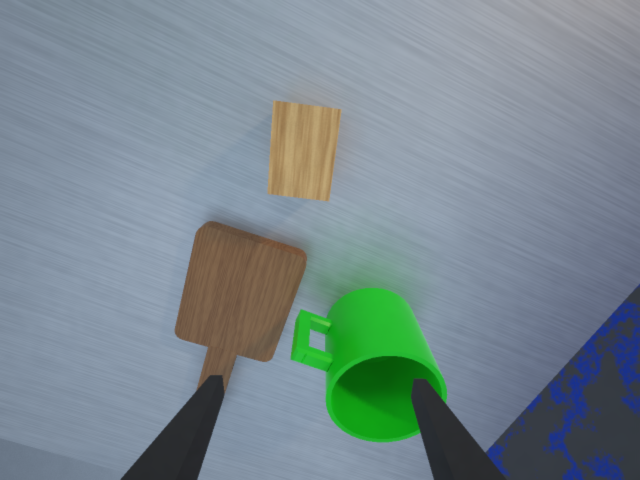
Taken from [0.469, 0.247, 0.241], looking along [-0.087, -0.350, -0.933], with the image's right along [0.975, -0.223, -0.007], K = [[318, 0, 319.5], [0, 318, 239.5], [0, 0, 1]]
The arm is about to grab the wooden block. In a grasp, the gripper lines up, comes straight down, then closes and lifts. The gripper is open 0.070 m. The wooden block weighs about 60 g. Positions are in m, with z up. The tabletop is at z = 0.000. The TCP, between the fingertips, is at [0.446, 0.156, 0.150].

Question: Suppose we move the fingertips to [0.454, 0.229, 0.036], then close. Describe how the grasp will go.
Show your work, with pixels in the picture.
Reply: Open fingertips: [250, 151] and [362, 153]
Their height above the table: 0.036 m
Way in: clear.
The fingers overlap it by 0.013 m from their tips.
Width at the pads: 0.039 m
Once gripped, the pads press on it about 5° from head-on.
Weight: about 60 g
Center of mass: [304, 149], 0.001 m horizontally from the middle of where it's gripped
The pads can hold that.
Answer: It's held firmly, and lifts cleanly.

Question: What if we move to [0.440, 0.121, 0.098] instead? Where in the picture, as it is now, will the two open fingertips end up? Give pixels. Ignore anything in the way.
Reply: [259, 360] and [383, 363]

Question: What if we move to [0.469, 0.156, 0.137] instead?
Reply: [285, 349] and [459, 352]

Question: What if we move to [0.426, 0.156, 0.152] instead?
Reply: [169, 396] and [357, 399]

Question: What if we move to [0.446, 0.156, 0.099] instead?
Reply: [252, 306] and [386, 309]

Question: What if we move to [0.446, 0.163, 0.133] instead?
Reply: [230, 339] and [399, 342]

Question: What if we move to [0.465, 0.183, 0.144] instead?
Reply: [253, 303] and [450, 306]

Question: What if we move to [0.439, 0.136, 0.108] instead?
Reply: [245, 352] and [380, 354]

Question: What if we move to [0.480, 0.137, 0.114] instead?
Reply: [322, 344] and [465, 346]
